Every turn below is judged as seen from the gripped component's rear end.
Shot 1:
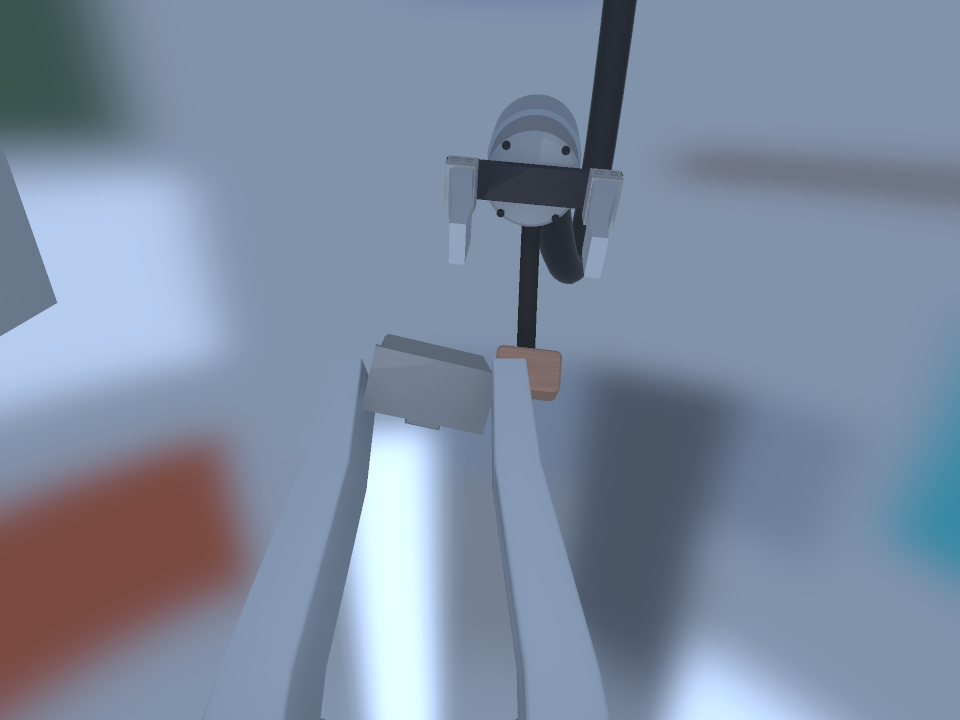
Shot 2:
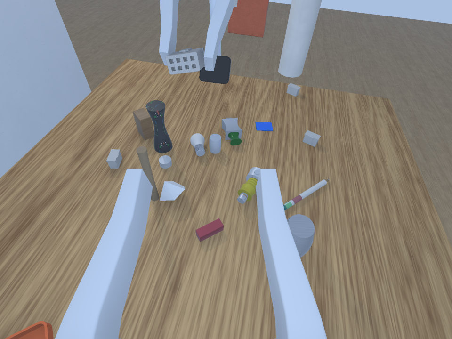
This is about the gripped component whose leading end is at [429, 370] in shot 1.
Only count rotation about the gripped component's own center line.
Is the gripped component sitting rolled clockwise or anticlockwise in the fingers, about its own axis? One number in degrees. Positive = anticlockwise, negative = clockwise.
-14.5
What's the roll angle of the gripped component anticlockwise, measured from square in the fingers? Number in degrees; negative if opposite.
-14.5
